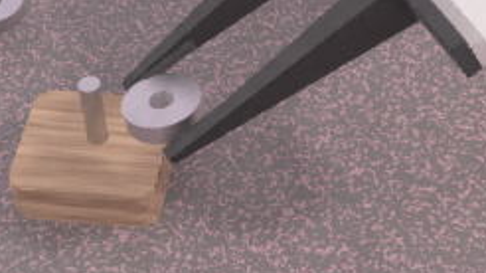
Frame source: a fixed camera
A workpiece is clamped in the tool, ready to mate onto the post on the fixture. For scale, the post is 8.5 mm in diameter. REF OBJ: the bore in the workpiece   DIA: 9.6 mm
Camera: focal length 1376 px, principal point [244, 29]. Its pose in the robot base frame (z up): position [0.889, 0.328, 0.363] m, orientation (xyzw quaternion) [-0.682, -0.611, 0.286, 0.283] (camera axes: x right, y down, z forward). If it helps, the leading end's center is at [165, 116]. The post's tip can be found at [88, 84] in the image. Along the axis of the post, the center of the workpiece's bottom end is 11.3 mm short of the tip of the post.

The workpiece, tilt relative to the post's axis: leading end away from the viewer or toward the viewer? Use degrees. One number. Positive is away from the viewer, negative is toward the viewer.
-6

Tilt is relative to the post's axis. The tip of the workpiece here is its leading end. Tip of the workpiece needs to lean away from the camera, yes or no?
Yes

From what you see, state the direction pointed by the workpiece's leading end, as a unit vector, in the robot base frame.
[0.09, 0.12, -0.99]

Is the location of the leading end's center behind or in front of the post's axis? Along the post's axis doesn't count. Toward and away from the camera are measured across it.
in front

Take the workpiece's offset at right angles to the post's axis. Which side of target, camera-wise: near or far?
Near.

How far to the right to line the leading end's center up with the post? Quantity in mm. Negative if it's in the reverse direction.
-26.3

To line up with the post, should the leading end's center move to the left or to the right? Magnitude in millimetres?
left, 26.3 mm

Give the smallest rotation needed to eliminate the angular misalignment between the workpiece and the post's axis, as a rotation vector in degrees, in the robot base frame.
[-7, 5, 0]

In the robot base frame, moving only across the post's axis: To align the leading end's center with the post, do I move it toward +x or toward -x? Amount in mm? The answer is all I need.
-x, 32.3 mm

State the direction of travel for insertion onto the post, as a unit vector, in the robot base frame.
[0.00, 0.00, -1.00]

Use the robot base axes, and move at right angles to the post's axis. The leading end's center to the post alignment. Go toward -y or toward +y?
-y

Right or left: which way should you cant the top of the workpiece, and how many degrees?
Right, 6 degrees

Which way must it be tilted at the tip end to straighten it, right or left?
left

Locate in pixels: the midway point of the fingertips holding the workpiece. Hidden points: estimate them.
[146, 122]

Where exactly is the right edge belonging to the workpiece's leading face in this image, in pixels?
[205, 107]

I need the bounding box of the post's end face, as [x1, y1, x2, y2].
[77, 76, 99, 91]

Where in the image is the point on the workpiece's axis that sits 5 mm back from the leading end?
[162, 106]

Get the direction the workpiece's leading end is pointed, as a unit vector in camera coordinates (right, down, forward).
[0.17, 0.78, 0.60]

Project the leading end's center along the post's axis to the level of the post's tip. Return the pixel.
[168, 138]

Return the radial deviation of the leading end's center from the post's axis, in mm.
43.3 mm
